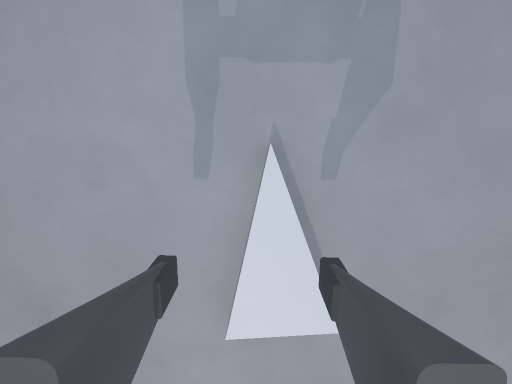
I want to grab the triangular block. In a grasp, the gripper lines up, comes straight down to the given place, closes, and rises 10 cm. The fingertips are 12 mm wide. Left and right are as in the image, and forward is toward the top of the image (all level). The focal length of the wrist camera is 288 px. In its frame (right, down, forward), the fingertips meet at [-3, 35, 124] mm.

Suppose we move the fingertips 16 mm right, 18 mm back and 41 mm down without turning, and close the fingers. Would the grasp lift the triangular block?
Yes.

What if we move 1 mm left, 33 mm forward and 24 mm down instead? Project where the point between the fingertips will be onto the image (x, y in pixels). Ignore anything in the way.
[247, 185]

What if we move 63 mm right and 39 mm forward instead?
[404, 183]
